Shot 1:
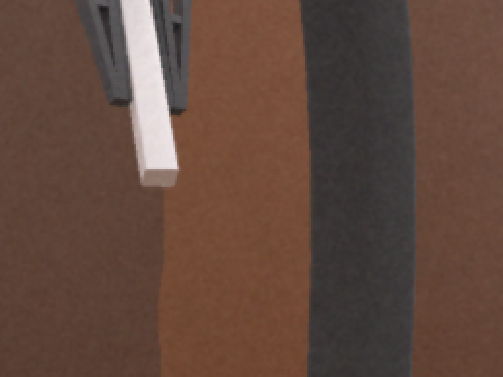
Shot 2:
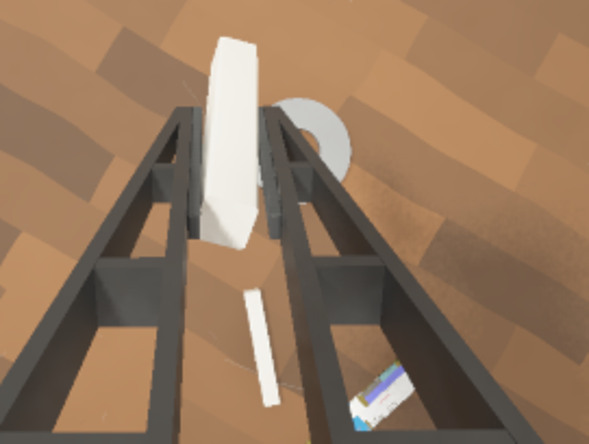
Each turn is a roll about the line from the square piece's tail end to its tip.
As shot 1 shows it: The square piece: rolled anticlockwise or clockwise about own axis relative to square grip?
anticlockwise
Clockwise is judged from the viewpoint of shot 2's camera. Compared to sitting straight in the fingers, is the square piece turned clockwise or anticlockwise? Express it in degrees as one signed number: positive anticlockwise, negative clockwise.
-16
